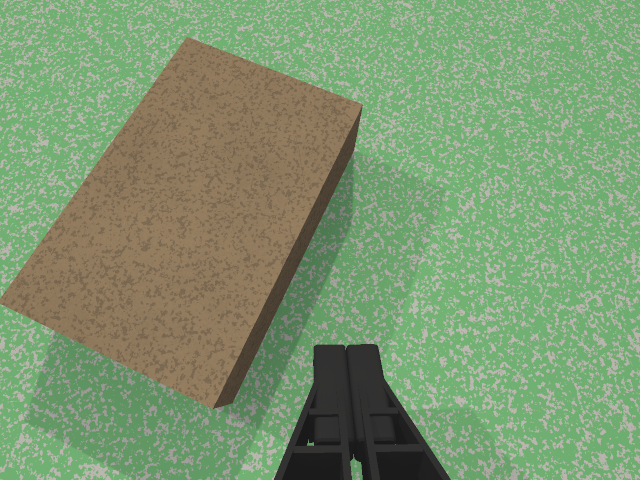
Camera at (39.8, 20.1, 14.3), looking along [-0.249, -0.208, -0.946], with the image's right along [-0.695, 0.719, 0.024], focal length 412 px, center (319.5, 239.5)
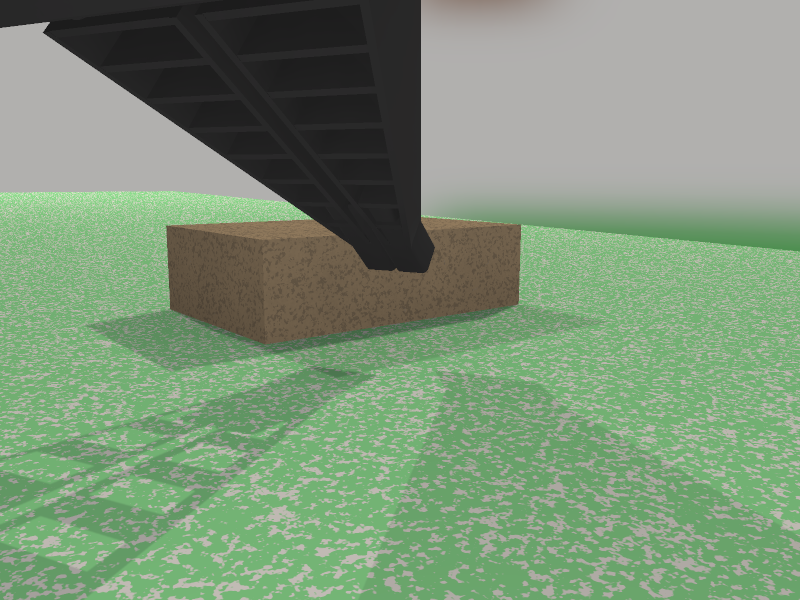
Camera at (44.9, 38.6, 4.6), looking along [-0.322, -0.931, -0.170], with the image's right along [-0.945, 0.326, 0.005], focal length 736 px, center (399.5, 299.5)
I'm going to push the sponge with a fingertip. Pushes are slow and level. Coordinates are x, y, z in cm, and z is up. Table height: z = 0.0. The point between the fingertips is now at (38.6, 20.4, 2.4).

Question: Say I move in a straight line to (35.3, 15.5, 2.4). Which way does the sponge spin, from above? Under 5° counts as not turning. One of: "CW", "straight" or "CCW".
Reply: CCW

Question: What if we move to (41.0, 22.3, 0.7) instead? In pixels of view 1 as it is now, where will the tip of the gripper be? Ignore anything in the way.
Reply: (333, 465)
